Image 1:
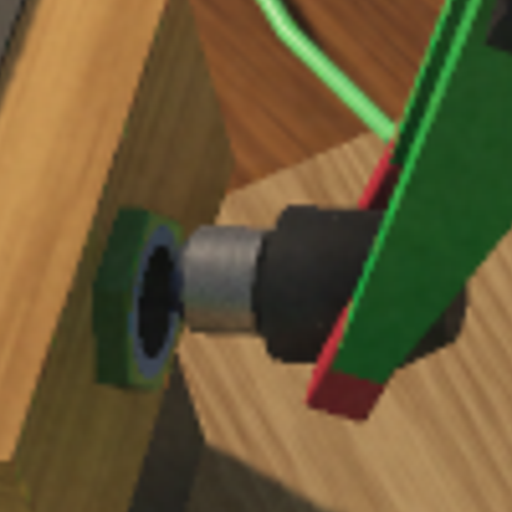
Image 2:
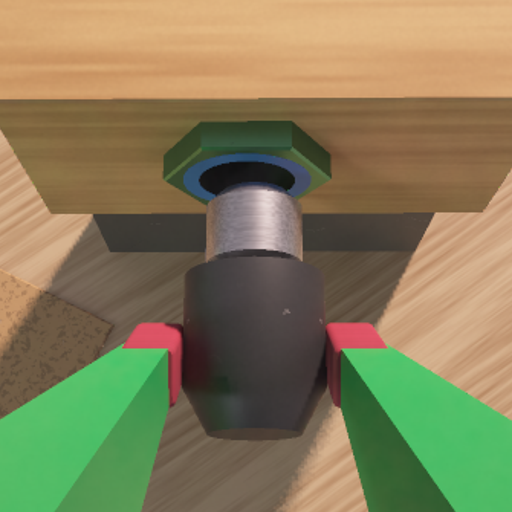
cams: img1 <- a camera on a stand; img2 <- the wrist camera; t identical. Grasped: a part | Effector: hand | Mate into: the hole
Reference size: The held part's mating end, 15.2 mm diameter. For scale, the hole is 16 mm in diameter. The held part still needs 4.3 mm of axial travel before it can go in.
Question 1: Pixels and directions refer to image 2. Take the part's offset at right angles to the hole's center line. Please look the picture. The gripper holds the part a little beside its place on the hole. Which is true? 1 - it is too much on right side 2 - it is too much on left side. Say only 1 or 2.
1
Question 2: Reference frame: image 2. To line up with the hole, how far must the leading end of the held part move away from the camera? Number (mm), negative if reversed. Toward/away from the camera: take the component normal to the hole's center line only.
4
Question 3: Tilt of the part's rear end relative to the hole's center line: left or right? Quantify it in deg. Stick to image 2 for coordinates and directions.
0.0°
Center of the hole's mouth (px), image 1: (156, 301)
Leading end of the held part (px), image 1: (183, 278)
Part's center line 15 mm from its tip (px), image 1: (291, 283)
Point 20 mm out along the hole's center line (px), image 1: (299, 308)
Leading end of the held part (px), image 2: (254, 195)
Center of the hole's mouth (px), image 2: (247, 181)
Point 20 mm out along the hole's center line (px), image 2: (246, 296)
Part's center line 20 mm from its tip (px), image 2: (254, 316)
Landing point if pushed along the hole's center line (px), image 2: (254, 170)
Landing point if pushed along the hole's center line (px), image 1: (152, 276)
